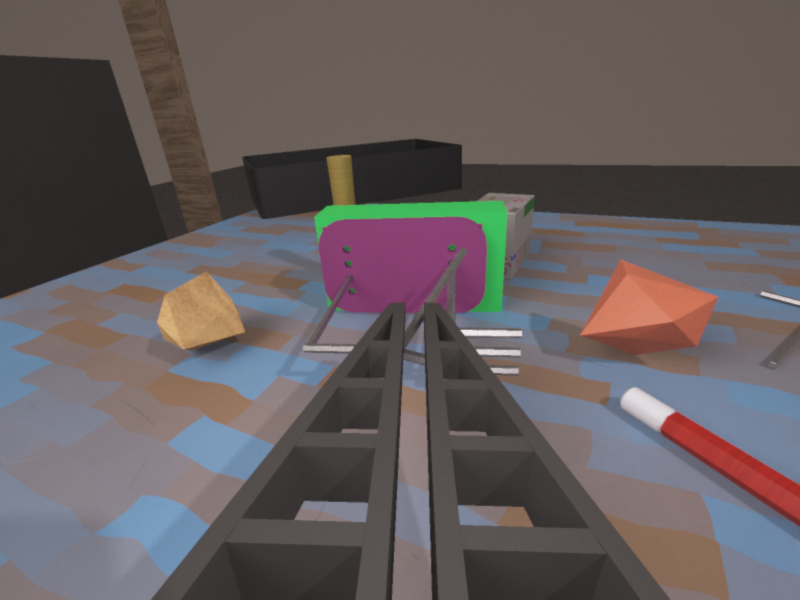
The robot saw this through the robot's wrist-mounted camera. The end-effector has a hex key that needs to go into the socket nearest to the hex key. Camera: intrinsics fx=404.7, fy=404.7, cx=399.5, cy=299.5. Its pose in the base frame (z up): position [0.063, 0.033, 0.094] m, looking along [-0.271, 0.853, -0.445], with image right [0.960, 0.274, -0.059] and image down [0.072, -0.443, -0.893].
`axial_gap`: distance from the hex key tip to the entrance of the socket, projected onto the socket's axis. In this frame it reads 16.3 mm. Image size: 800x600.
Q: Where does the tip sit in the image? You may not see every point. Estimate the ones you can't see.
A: [463, 250]
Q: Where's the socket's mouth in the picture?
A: [452, 248]
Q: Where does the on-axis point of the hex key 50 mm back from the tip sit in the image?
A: [414, 325]
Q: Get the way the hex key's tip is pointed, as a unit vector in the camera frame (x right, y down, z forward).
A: [0.41, -0.54, 0.73]
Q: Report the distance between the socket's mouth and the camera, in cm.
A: 18.0 cm
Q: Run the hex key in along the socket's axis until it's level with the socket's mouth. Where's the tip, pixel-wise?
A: [462, 238]
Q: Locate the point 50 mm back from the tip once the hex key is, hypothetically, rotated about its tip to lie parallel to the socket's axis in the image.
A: [465, 310]
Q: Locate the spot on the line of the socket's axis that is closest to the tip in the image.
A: [451, 262]
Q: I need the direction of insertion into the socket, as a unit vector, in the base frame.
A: [-0.15, 0.99, 0.00]
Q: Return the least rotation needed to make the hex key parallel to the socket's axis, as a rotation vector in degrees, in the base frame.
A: [-8, -1, 18]
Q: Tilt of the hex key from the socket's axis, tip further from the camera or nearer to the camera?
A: Nearer
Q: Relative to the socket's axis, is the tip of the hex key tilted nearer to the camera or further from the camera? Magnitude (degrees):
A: Nearer, 8 degrees
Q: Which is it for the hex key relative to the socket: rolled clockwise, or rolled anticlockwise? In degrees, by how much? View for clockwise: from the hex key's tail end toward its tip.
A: Hard to tell from this view: somewhere between 26 degrees clockwise and 8 degrees anticlockwise. I'd look again from closer, or from another side.
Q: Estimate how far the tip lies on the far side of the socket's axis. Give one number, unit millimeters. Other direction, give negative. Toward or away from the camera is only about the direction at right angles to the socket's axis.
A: -4.7
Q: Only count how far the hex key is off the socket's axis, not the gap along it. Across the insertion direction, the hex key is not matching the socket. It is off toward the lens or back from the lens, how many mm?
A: Toward the lens, 4.7 mm.
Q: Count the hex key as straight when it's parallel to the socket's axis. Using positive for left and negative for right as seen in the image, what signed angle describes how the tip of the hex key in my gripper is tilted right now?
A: -18°
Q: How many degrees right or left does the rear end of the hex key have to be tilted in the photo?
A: 18° right.
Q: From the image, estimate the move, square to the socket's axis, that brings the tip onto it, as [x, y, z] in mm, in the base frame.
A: [-4.6, -0.7, -4.7]
